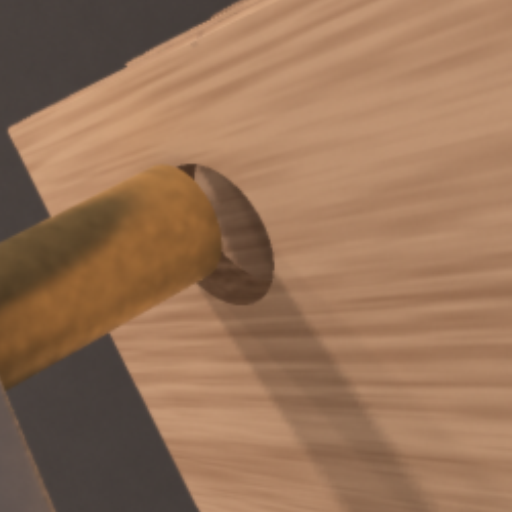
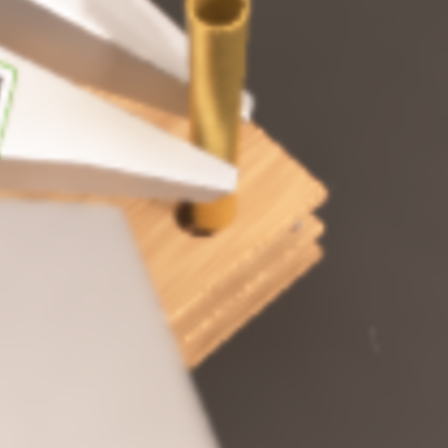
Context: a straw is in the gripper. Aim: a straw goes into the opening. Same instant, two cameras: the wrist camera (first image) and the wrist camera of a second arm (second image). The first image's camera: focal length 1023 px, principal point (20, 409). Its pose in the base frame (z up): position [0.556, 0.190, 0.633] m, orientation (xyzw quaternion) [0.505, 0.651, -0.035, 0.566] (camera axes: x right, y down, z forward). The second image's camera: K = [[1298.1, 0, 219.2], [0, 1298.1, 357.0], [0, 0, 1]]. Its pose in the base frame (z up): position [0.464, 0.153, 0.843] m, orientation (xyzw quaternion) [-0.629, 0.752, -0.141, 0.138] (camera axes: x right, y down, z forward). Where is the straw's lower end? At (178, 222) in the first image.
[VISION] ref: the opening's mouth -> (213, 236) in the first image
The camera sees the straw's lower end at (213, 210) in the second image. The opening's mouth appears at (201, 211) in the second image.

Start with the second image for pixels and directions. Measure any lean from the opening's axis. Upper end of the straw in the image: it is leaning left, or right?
right

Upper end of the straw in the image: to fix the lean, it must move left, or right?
left

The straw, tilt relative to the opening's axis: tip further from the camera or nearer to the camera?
further

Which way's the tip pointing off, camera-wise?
Away from the camera.

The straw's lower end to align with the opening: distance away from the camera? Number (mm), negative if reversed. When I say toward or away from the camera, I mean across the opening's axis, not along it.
+0.8

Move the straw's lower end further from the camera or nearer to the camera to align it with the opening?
further
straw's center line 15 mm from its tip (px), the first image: (38, 297)
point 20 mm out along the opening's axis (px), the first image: (33, 355)
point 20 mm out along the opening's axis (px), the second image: (198, 165)
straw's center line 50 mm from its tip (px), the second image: (216, 95)
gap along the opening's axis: 1.5 mm
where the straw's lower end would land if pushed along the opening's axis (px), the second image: (214, 213)
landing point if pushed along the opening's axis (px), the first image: (191, 214)
